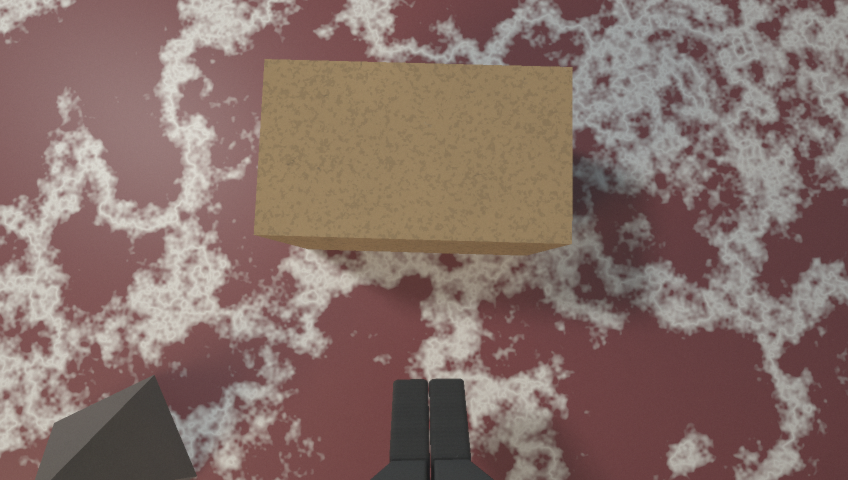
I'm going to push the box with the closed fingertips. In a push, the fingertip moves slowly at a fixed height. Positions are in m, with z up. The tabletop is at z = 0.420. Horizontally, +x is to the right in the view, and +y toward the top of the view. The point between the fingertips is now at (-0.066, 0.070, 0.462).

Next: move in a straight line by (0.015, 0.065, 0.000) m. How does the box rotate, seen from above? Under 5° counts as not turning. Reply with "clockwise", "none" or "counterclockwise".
counterclockwise

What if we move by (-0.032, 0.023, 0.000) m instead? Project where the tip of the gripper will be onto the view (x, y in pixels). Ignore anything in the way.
(322, 325)
